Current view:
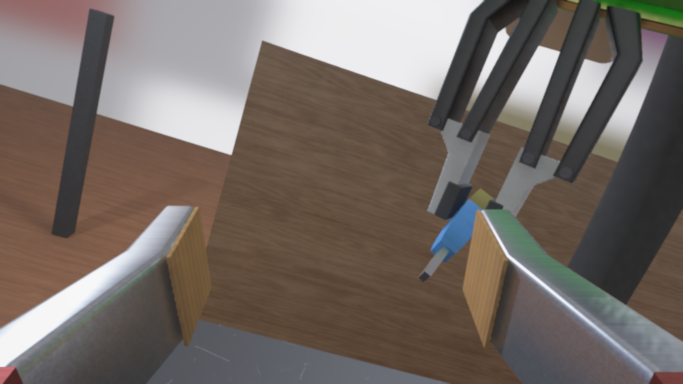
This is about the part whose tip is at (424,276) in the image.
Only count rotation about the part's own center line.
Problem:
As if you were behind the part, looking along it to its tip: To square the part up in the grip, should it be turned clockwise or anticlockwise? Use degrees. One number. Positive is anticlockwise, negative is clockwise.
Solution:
-19
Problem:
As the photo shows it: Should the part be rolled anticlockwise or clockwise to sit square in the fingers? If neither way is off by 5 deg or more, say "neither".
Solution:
anticlockwise
